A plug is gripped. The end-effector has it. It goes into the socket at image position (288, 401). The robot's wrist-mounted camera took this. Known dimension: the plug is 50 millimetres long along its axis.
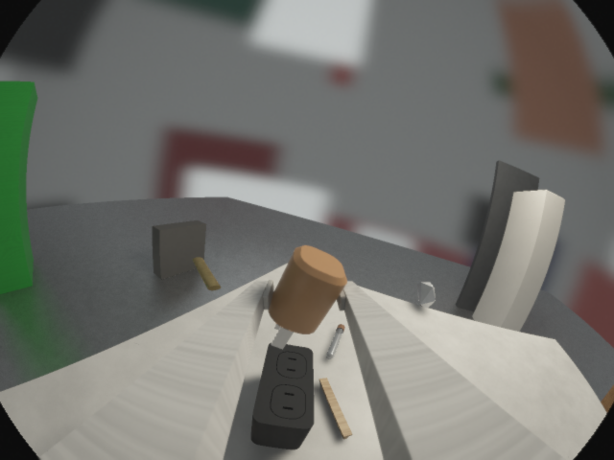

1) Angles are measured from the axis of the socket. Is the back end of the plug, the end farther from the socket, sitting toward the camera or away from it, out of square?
Toward the camera

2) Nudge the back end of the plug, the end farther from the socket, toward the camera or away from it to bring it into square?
Away from it

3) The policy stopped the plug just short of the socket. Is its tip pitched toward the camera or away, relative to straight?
Its tip is pitched away from the camera.

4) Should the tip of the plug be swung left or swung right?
It should be swung right.

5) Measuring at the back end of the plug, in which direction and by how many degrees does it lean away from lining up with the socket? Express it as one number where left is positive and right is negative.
-14°

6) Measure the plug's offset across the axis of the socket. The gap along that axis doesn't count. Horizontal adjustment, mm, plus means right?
15 mm
